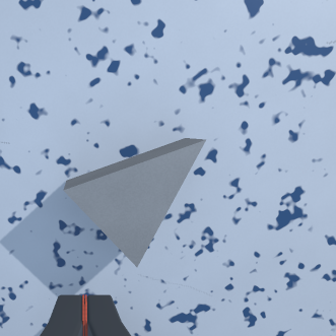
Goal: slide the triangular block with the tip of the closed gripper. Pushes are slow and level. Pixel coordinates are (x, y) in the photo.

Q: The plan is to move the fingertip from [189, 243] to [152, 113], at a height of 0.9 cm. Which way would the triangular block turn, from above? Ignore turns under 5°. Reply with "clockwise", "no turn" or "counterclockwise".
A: counterclockwise
